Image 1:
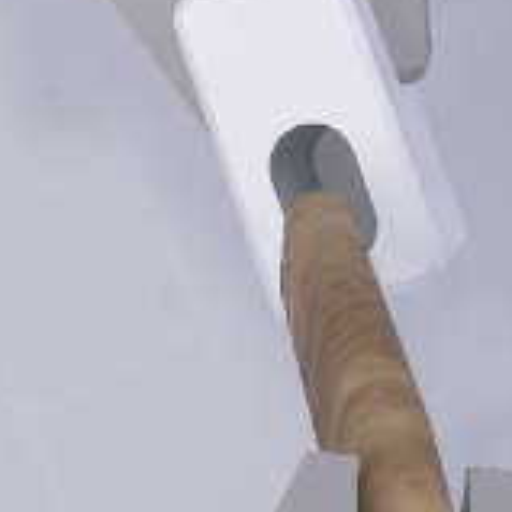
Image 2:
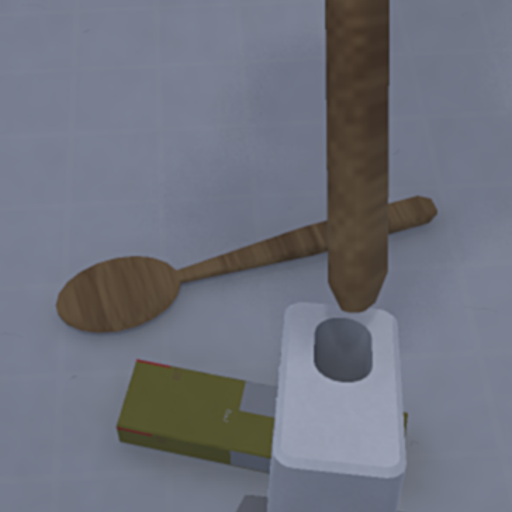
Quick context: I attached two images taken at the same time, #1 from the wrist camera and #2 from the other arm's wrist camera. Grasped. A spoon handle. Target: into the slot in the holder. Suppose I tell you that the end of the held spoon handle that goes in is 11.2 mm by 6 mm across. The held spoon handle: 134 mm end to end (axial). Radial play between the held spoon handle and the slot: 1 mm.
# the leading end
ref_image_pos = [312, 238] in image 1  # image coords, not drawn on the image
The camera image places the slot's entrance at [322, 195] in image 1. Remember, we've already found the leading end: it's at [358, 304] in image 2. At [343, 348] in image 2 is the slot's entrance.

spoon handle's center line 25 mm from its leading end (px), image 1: [345, 348]
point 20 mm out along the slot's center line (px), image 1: [295, 205]
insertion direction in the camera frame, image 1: [0.18, 0.14, 0.97]
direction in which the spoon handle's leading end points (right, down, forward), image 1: [-0.04, -0.13, 0.99]
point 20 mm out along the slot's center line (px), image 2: [360, 227]
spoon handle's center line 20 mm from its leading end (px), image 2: [358, 159]
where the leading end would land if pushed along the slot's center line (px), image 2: [353, 334]
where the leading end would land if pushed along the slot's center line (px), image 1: [319, 235]

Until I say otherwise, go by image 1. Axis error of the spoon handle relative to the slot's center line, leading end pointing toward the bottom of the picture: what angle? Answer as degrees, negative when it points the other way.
-15.8

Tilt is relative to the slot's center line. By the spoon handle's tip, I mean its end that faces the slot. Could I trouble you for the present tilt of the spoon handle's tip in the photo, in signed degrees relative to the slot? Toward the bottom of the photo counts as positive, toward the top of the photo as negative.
-15.8°

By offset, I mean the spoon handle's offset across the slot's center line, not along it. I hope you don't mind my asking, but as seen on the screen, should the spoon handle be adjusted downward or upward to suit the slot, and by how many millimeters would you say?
Upward, 3.4 mm

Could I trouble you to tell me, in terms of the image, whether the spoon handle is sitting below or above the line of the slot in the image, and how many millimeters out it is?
Below, 3.4 mm

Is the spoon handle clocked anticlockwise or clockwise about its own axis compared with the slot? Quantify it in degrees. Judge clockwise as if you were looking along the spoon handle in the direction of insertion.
clockwise, 24.3 deg

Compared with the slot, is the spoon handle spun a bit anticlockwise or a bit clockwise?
clockwise

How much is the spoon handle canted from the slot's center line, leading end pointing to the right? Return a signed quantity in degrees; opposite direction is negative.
-11.9

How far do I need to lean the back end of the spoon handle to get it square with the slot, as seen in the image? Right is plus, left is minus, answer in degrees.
-11.9°
